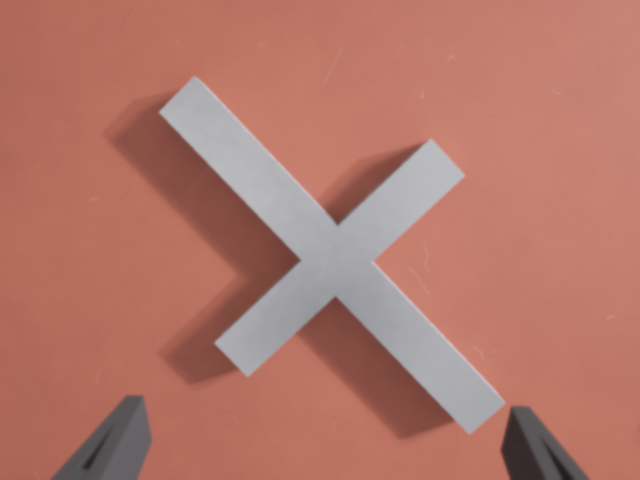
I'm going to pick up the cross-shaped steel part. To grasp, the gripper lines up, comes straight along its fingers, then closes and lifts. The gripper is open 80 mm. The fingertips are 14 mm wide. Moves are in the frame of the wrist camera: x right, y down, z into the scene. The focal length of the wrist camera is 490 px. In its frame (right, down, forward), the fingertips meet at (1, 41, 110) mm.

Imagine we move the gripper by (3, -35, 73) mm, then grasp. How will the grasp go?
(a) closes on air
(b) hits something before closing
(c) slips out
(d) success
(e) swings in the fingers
d

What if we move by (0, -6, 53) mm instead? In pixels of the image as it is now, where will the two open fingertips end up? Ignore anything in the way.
(204, 343) and (444, 349)

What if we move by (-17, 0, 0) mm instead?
(74, 418) and (430, 428)
